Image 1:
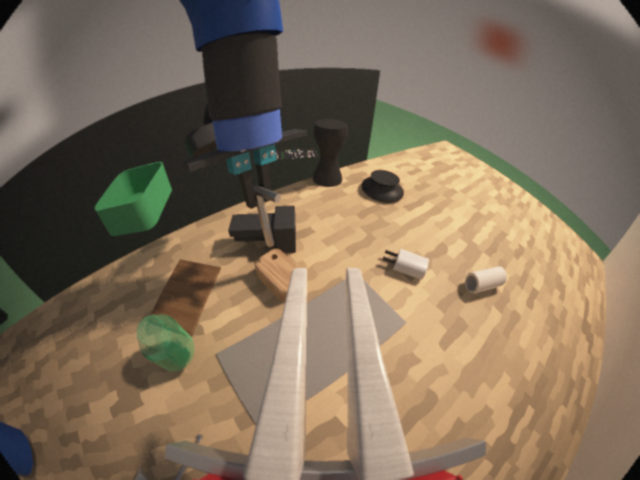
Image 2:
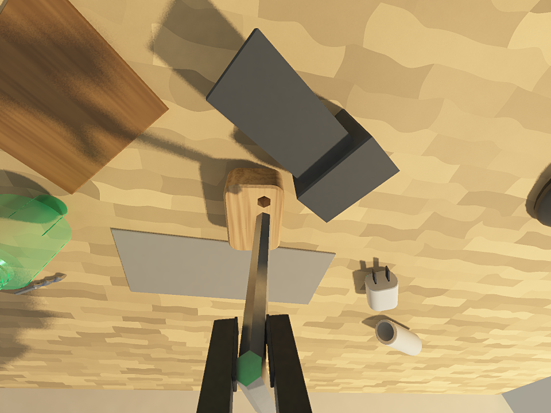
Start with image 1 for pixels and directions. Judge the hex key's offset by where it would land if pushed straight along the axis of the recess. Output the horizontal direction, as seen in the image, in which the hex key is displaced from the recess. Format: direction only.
left
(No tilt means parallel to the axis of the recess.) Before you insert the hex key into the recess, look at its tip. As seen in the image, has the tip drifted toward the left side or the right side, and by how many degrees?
The right side, 4 degrees
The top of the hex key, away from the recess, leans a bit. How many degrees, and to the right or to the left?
4° to the left
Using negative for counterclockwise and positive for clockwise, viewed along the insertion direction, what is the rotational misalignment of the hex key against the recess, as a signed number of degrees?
-12°
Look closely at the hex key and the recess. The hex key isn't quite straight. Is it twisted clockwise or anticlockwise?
anticlockwise
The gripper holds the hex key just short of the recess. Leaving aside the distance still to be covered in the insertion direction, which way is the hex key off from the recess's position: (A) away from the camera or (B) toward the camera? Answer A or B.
A
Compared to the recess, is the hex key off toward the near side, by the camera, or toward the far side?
Toward the far side, 2.8 mm.
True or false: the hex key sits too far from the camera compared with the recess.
True
